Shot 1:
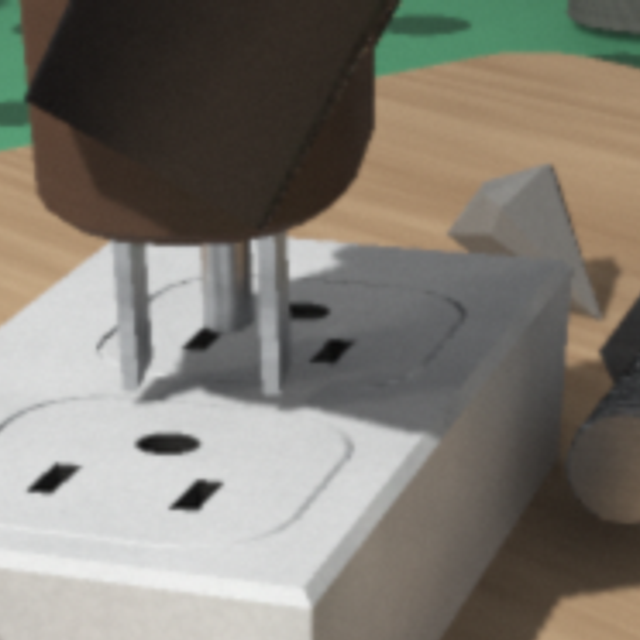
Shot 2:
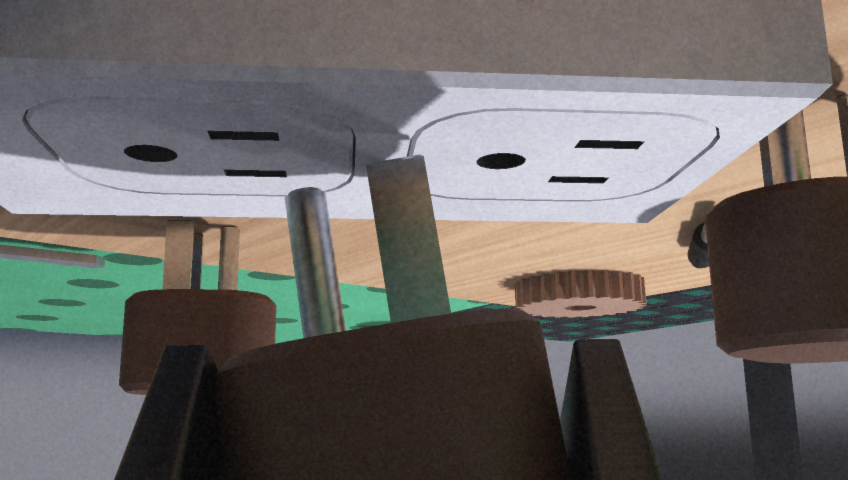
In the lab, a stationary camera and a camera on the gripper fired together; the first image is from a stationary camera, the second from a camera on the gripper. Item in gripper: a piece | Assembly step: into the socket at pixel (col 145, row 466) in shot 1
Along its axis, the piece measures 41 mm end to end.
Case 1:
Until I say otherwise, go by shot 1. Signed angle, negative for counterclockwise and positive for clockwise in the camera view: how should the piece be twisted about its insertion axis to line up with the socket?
7.5°
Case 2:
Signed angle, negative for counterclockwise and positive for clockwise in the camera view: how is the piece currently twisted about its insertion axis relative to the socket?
-7.5°
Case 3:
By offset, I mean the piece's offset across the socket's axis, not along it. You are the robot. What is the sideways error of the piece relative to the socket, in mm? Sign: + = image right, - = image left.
+6 mm
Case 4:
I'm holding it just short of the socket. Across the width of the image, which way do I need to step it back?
To the left.
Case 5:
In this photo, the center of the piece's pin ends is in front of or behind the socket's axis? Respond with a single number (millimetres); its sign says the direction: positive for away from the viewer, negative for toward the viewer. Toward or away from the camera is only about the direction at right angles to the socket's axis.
22
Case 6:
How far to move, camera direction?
22 mm toward the camera.
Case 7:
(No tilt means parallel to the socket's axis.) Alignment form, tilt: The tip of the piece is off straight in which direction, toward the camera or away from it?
The tip is off straight by 8.3° away from the camera.
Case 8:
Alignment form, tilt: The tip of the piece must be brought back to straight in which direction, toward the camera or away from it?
The tip must be brought back 8.3° toward the camera.
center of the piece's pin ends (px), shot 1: (217, 353)
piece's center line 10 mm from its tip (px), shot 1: (212, 252)
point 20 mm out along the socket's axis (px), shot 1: (145, 236)
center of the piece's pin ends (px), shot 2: (354, 183)
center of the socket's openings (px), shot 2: (550, 162)
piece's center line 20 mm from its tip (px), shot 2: (381, 355)
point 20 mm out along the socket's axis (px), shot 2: (558, 332)
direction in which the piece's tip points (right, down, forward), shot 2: [-0.16, -0.96, 0.21]
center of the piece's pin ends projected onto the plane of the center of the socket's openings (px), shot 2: (355, 161)
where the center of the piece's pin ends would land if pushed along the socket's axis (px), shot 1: (217, 382)
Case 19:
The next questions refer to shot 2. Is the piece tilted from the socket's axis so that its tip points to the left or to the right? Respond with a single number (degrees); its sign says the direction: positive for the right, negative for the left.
-8.8
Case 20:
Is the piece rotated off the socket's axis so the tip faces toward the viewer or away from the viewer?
toward
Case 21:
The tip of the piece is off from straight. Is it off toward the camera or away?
toward
